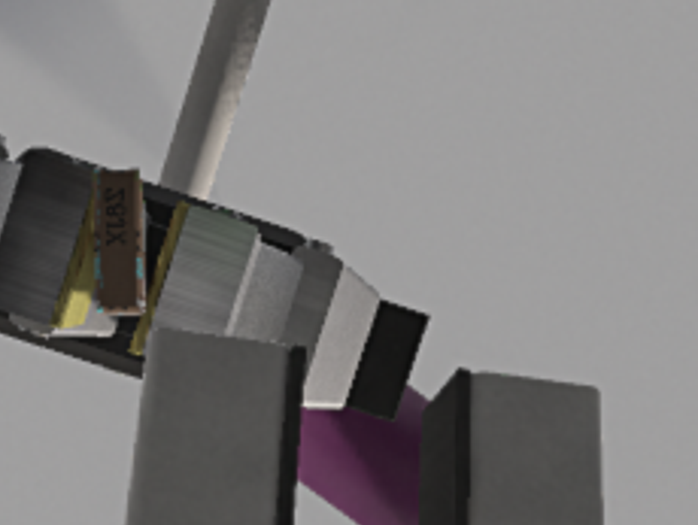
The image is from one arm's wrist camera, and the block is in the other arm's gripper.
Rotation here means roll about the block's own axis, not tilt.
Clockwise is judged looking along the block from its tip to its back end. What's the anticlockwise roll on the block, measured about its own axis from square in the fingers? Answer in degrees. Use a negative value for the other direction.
19.2
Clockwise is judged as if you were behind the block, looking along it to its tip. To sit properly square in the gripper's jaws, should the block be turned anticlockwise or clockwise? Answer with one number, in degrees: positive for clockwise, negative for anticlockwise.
-19.2
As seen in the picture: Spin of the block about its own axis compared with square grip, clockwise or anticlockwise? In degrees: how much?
Anticlockwise, 19.2°
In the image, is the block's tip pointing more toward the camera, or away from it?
Toward
